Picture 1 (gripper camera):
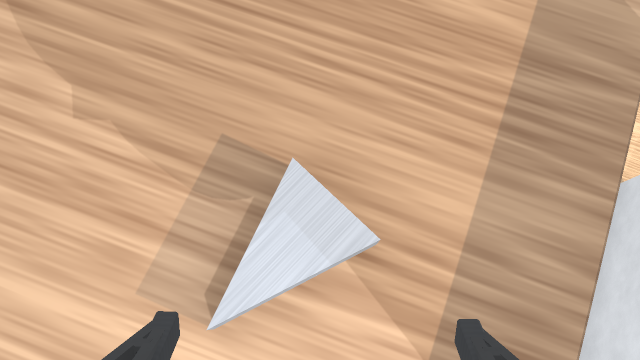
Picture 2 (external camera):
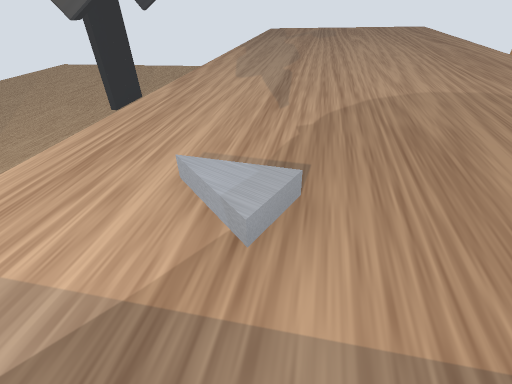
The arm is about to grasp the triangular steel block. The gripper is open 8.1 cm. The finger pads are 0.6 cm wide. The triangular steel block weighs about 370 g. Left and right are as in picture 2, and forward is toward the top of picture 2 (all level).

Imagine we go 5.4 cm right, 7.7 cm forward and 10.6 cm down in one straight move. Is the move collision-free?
No.
